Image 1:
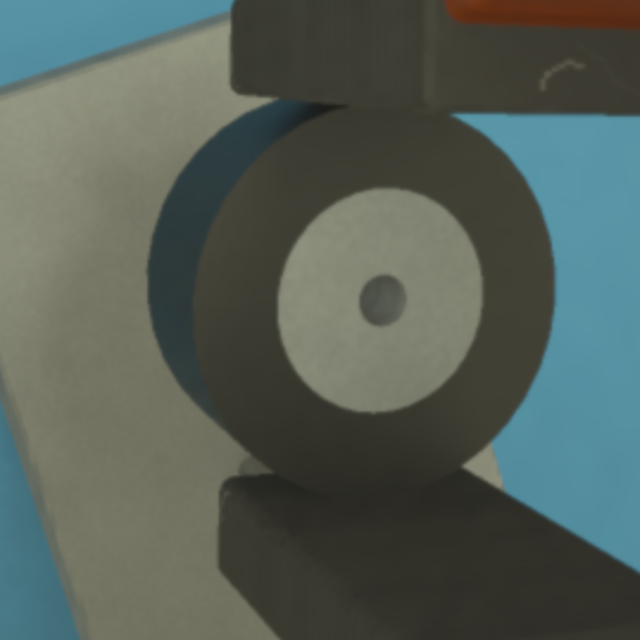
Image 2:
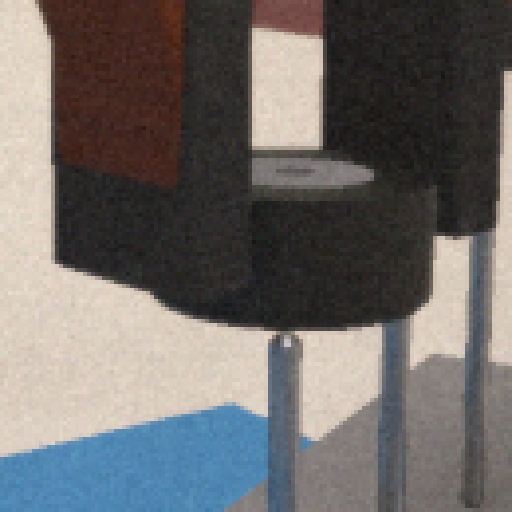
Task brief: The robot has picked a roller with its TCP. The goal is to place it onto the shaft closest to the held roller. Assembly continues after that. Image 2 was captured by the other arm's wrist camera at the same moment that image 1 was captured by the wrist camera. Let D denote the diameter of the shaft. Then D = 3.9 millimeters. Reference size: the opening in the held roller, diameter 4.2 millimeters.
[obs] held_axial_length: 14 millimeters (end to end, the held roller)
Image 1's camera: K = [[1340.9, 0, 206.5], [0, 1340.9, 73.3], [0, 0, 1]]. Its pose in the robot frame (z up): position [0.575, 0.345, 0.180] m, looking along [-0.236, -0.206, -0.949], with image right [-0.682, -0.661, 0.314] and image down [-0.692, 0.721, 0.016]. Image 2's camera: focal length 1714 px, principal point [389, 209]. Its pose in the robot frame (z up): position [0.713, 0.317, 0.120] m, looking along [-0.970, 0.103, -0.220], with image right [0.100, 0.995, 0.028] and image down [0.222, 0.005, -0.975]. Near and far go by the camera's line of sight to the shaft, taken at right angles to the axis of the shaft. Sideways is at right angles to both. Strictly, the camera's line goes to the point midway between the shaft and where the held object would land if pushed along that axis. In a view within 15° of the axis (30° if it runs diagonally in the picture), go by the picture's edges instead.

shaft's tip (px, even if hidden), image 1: [315, 280]
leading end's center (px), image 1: [315, 269]
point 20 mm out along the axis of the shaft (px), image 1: [412, 320]
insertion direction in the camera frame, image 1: [-0.31, -0.02, 0.95]
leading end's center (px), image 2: [289, 294]
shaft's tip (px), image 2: [285, 333]
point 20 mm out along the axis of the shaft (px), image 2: [288, 162]
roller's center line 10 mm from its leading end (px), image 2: [292, 207]
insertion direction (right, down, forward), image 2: [-0.03, 0.98, 0.22]
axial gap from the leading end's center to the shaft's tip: 5.6 mm
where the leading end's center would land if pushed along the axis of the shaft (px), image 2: [288, 341]
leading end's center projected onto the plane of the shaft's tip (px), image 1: [292, 260]
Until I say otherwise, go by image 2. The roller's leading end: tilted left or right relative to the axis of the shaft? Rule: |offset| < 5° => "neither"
neither
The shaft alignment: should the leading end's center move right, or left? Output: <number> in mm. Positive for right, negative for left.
-0.4
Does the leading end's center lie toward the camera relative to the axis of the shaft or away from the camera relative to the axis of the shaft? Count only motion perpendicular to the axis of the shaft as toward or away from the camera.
toward
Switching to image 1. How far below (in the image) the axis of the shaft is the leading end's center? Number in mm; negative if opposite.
-0.9
